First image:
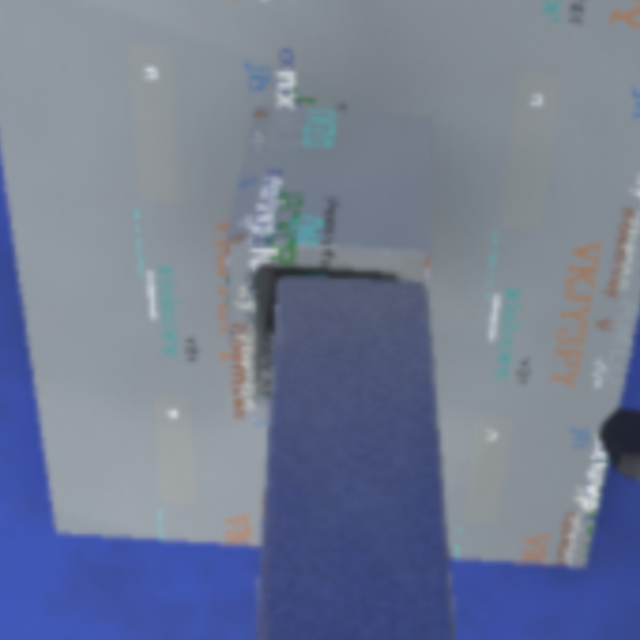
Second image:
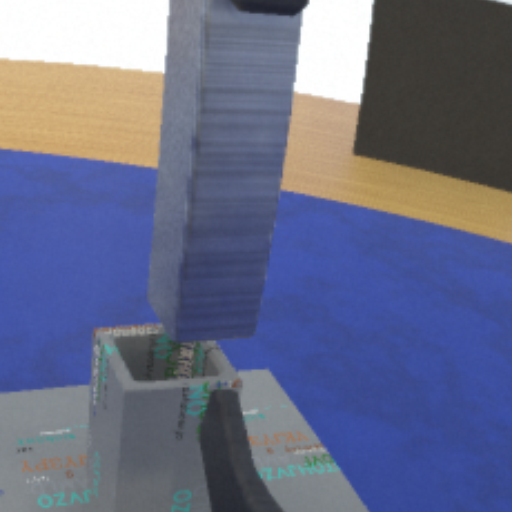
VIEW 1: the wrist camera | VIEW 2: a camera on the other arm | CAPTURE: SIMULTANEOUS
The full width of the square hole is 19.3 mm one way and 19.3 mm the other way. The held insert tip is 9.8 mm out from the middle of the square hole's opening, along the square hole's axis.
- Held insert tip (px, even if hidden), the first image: (350, 344)
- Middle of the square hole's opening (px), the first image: (325, 340)
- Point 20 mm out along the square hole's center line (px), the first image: (316, 425)
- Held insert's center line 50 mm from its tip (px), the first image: (352, 603)
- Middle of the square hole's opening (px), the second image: (165, 352)
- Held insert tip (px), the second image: (199, 318)
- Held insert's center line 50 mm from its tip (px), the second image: (227, 84)
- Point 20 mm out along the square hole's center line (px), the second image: (174, 268)
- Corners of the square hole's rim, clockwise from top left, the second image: (111, 333), (192, 327), (223, 372), (135, 380)
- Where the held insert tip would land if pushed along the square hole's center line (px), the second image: (194, 359)
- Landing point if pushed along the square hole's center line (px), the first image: (353, 305)
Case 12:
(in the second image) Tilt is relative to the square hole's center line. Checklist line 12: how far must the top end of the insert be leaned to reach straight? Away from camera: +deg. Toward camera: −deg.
3°
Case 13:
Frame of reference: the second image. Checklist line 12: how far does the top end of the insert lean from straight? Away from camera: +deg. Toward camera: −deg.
-3°
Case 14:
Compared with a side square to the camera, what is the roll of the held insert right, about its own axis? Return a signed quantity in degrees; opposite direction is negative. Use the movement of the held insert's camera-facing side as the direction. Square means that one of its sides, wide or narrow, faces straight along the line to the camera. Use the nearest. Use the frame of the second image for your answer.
+24
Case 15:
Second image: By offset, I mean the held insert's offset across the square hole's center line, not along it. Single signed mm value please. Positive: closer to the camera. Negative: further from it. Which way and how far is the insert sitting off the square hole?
1
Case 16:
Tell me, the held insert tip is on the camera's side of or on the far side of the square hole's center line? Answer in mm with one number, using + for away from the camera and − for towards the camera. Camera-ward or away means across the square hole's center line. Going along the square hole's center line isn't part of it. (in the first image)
-6
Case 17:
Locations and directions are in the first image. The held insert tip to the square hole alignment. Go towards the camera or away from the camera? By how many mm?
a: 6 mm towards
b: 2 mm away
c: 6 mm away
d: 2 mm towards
c
